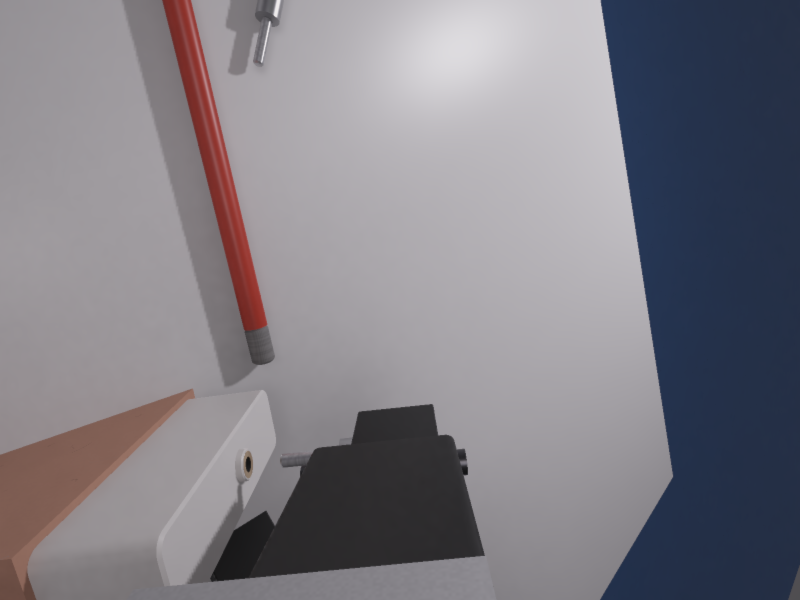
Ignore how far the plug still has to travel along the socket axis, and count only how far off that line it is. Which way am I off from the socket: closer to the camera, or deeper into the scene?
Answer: Closer to the camera.
